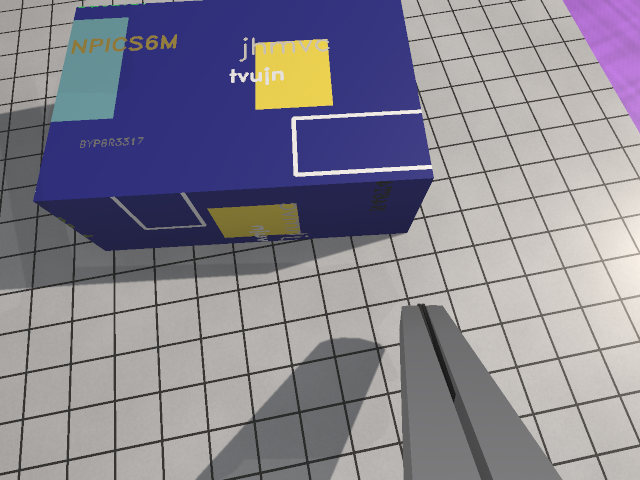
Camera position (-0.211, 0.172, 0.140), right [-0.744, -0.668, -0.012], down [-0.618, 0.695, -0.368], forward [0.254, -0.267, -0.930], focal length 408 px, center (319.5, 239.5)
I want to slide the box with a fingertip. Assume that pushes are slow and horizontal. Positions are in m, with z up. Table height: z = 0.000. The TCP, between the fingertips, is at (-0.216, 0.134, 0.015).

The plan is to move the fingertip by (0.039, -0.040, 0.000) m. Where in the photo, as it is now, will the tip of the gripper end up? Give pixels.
(398, 159)

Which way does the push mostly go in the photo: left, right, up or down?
up

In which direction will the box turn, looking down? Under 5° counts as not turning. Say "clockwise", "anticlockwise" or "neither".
anticlockwise
